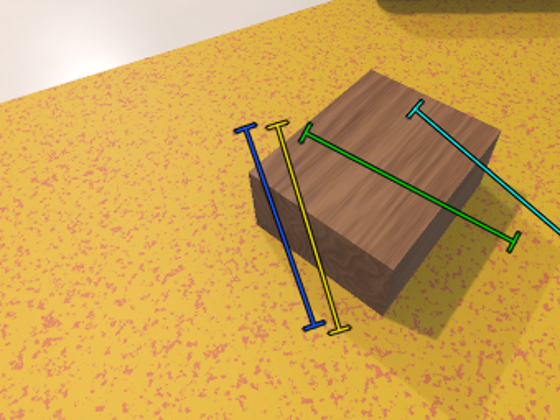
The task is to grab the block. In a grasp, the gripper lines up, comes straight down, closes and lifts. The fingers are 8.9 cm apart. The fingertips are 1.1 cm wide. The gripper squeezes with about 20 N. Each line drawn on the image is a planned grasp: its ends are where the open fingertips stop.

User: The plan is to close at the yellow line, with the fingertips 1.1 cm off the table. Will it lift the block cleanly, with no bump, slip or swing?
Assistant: No
